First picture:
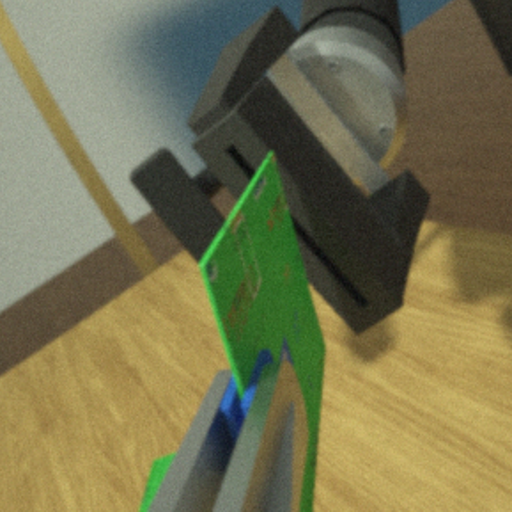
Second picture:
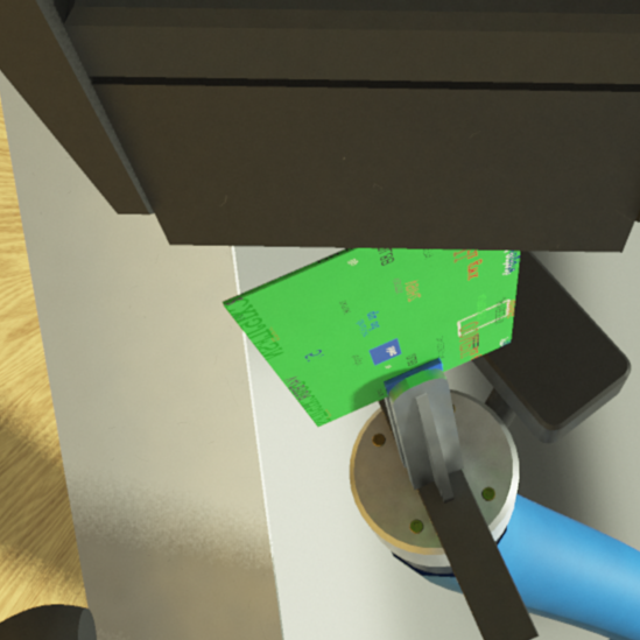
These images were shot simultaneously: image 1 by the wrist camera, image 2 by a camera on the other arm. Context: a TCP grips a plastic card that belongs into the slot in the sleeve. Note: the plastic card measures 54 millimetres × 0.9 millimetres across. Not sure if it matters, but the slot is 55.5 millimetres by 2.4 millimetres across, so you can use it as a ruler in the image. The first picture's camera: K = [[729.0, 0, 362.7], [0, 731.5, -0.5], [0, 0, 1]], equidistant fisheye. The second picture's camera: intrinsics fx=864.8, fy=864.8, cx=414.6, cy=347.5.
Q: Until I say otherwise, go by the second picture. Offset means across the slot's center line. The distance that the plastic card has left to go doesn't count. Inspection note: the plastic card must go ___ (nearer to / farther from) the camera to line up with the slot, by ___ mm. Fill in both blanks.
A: Farther from, 1.5 mm
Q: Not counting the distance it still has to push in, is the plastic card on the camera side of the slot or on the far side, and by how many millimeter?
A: On the camera side, 1.5 mm.
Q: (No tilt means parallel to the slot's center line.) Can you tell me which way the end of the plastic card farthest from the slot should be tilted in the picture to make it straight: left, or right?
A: Left
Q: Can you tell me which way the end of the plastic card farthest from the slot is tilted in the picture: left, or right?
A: Right
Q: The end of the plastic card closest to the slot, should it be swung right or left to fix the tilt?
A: It should be swung right.
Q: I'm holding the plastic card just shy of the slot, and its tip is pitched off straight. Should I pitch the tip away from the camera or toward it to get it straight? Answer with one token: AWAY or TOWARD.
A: AWAY
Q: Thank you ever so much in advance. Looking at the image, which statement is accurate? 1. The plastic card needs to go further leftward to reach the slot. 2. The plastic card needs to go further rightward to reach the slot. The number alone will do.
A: 2
